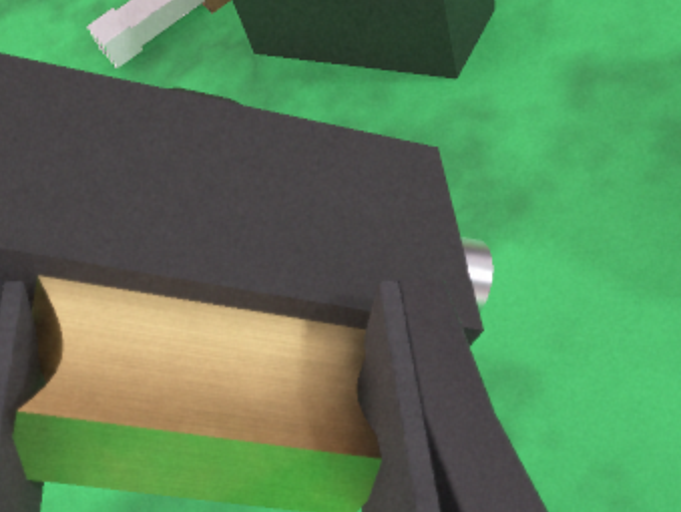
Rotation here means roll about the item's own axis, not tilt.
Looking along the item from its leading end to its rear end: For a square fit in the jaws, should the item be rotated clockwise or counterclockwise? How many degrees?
Clockwise, 15°
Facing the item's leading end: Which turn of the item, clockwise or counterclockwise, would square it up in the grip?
Clockwise
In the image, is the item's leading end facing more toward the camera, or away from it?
Away
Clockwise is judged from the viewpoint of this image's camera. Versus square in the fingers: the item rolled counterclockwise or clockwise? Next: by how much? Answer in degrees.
Clockwise, 15°
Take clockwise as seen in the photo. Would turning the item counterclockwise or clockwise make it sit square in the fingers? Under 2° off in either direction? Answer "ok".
Counterclockwise
